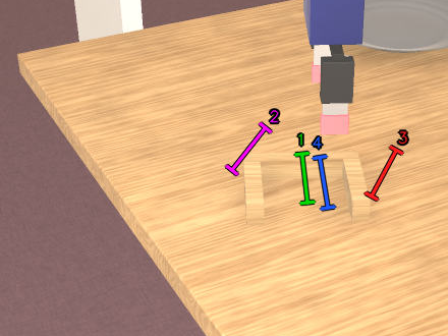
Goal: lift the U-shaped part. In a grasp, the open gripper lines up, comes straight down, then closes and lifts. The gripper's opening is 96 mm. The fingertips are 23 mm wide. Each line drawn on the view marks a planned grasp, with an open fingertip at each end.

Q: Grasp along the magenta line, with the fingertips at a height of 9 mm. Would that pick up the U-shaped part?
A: No.
